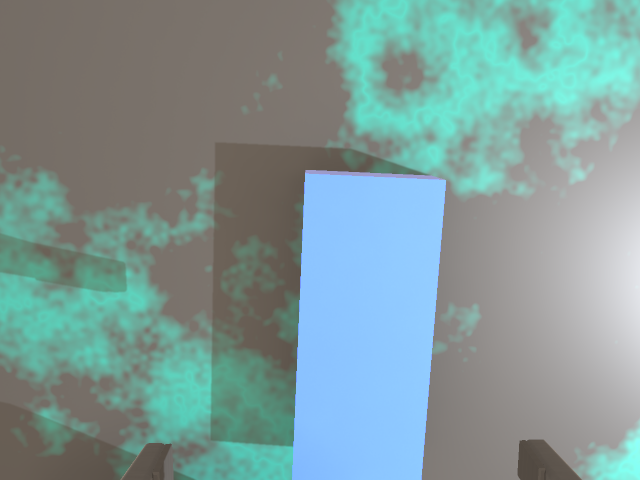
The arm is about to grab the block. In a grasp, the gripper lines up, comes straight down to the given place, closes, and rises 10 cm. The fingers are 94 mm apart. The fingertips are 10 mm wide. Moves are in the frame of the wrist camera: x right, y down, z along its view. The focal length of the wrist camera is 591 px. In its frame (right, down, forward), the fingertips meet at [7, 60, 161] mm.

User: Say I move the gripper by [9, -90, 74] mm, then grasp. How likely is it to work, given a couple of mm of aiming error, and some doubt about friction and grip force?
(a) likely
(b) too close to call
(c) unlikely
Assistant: b
